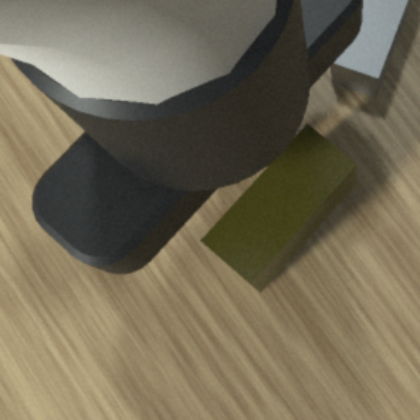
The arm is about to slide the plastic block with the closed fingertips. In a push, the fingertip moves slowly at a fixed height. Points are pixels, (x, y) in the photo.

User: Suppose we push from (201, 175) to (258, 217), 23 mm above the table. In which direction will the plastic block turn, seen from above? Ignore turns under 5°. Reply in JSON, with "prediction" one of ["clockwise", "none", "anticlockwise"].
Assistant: {"prediction": "anticlockwise"}
